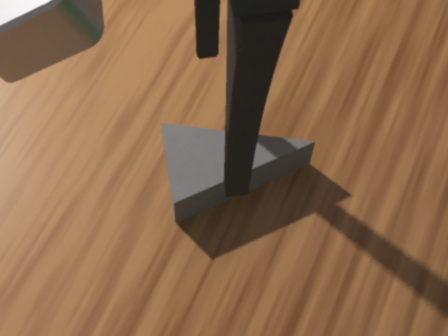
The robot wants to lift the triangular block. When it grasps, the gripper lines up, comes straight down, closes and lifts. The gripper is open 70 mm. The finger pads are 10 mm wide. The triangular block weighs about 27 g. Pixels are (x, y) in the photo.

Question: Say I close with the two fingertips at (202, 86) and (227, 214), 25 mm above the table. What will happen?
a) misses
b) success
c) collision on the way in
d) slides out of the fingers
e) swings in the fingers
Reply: a
